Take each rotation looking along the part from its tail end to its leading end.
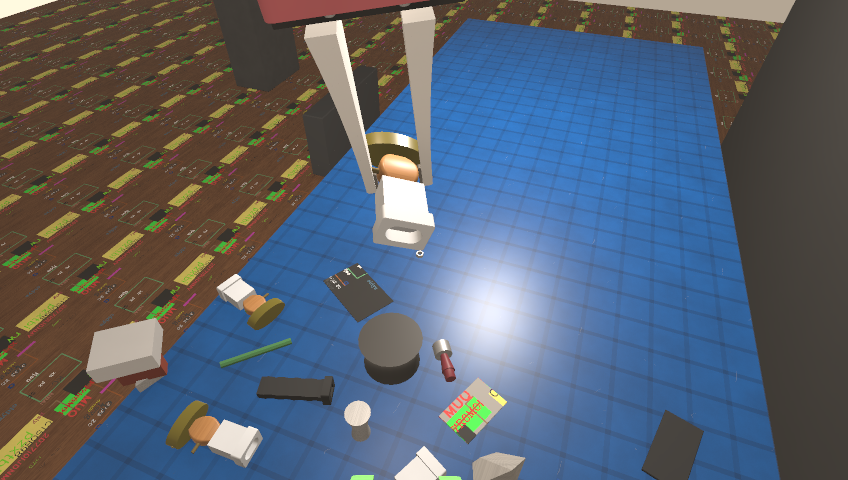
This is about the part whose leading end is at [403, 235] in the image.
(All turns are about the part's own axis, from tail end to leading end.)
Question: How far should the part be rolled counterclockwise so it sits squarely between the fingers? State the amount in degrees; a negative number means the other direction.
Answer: -26
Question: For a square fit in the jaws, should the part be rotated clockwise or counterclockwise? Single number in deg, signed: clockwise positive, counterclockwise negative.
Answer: 26
